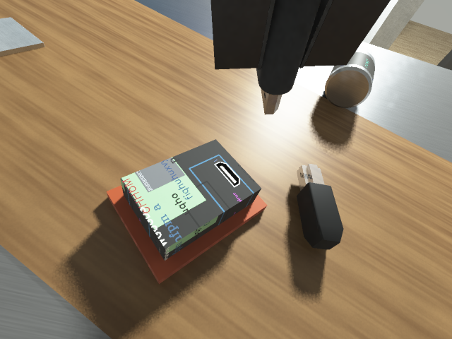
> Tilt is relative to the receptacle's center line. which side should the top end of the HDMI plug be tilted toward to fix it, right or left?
right
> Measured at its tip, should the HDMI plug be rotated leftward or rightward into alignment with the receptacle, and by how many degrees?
Leftward, 8.2°
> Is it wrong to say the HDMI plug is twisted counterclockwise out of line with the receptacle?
Yes
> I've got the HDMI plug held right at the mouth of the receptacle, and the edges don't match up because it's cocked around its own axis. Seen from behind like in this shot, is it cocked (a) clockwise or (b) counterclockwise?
a
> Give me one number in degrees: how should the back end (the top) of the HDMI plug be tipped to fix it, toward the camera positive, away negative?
-15.8°
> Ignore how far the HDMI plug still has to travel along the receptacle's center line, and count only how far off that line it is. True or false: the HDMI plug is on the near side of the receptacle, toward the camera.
True
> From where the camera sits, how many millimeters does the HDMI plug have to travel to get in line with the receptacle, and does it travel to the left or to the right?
3.5 mm, to the left
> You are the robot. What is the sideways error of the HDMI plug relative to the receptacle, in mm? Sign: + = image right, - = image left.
+3.5 mm
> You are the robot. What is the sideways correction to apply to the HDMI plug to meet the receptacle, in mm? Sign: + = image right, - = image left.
-3.5 mm
